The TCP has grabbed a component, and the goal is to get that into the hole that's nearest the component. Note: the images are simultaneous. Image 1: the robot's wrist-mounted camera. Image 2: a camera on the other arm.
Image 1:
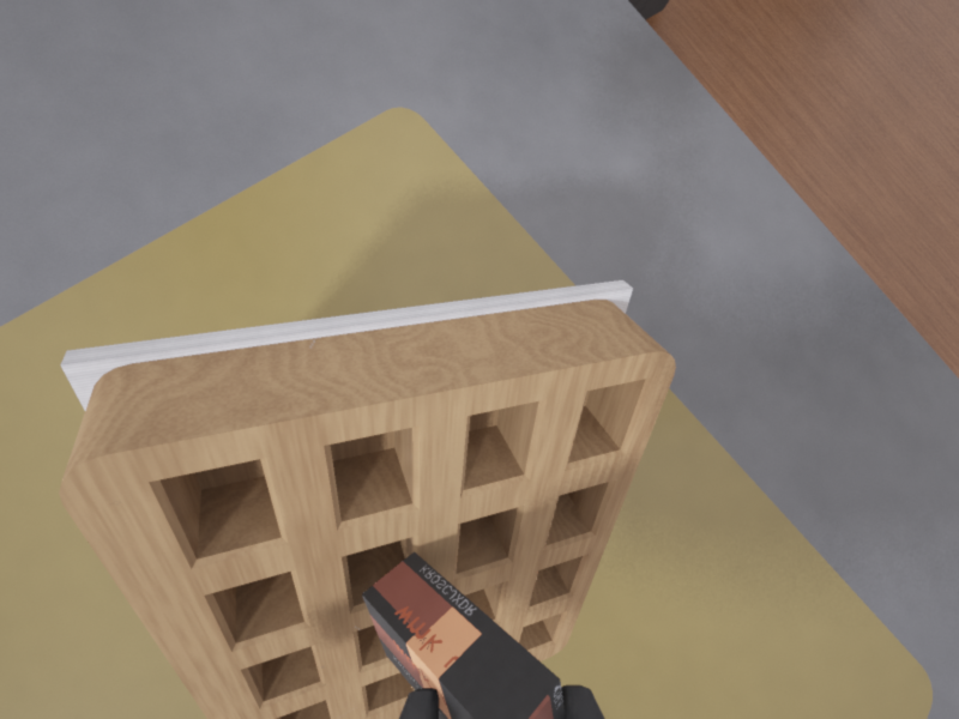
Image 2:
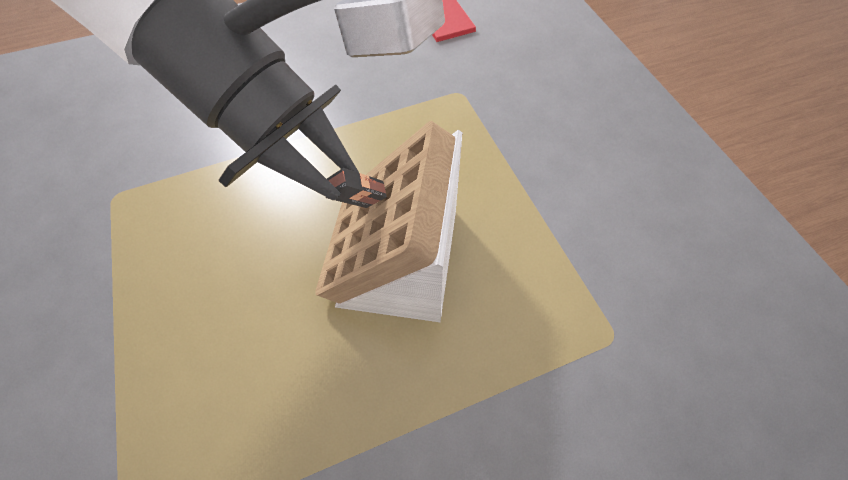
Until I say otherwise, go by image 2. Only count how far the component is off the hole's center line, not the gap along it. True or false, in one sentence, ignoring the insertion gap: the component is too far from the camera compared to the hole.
True, it is too far from the camera.

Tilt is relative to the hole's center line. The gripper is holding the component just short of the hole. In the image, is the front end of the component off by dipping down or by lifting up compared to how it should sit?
up

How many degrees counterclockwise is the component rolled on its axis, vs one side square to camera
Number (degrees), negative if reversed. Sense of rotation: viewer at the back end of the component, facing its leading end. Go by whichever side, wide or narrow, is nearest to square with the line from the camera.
35.3

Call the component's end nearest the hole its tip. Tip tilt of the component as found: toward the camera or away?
As found, the tip is tilted 25.7° away from the camera.

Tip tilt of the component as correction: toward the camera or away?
As correction, the tip should be tilted 25.7° toward the camera.

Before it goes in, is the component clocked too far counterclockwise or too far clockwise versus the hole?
counterclockwise

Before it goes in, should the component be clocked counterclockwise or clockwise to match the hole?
clockwise
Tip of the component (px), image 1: (399, 603)
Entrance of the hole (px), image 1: (383, 576)
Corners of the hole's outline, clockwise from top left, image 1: (346, 558), (414, 539), (414, 591), (354, 610)
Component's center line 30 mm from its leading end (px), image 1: (496, 702)
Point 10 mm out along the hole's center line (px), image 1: (393, 619)
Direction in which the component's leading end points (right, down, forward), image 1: [-0.68, -0.25, 0.69]
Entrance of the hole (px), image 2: (384, 194)
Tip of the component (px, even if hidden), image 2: (375, 194)
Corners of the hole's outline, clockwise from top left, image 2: (378, 192), (393, 181), (390, 196), (374, 207)
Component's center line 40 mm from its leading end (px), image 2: (334, 183)
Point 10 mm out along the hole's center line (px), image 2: (372, 188)
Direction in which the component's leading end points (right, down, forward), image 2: [0.60, 0.12, 0.79]
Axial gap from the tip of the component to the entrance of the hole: 0.006 m
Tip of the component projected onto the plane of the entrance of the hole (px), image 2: (381, 198)
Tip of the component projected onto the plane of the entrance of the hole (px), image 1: (393, 579)
